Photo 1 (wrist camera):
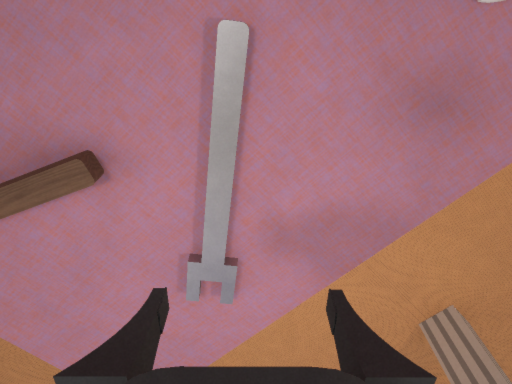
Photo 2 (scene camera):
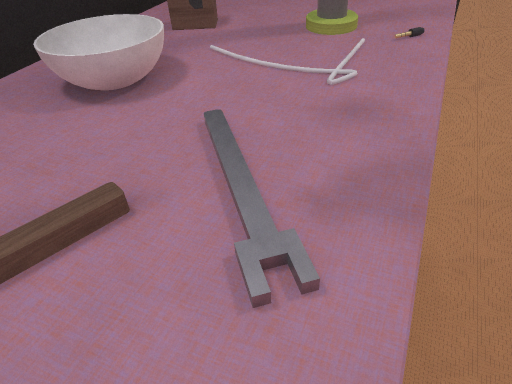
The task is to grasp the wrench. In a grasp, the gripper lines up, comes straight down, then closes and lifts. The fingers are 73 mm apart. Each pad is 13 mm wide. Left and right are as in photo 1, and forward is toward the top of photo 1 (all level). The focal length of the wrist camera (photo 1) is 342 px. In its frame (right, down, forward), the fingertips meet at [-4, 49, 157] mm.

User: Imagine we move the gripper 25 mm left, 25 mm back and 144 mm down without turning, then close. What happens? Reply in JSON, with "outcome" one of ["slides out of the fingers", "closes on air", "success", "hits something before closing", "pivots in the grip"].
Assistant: {"outcome": "success"}

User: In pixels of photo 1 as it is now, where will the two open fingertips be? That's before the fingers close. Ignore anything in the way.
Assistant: [178, 198] and [262, 199]

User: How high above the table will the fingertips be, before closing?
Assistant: 6 mm
